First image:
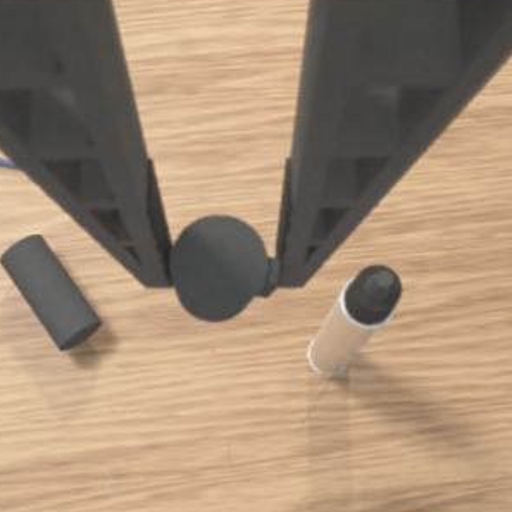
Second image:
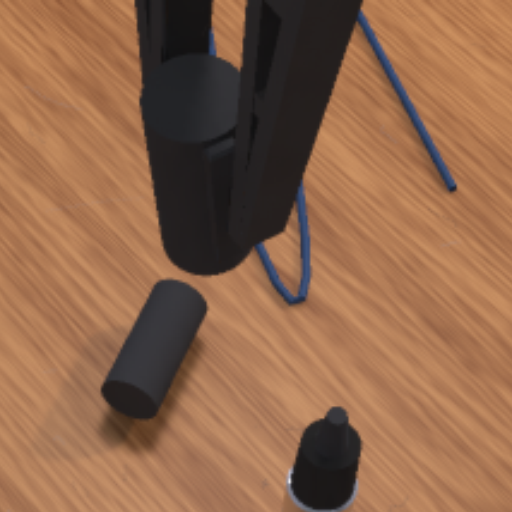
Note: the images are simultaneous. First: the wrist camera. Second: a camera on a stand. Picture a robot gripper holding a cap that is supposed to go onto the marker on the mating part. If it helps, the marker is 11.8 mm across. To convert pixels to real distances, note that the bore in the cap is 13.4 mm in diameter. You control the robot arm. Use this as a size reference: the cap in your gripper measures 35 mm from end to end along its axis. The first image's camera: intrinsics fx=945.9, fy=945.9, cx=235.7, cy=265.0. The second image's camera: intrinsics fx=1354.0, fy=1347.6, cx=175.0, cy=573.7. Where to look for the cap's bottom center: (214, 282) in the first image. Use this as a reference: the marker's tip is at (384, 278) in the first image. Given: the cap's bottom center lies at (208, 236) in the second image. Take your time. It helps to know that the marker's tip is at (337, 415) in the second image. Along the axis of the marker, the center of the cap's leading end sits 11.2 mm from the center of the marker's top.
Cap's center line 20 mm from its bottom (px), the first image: (216, 272)
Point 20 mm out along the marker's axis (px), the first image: (402, 255)
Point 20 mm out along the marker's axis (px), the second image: (352, 345)
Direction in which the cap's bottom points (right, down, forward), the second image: [0.08, 0.34, 0.94]
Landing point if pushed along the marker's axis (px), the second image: (206, 278)
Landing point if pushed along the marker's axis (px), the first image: (215, 294)
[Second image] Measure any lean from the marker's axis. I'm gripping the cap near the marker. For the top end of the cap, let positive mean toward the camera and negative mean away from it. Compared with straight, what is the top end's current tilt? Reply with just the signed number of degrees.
6
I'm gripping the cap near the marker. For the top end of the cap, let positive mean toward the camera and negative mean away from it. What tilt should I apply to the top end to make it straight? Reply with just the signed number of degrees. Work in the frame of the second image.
-6
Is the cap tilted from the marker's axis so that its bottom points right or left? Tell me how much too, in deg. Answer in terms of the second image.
Right, 5°
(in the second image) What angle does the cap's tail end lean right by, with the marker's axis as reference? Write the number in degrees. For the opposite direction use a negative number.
-5
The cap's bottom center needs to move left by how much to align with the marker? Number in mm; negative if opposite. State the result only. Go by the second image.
-25.1
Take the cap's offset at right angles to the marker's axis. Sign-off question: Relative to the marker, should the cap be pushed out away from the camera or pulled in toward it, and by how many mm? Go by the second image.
In toward the camera, 25.2 mm
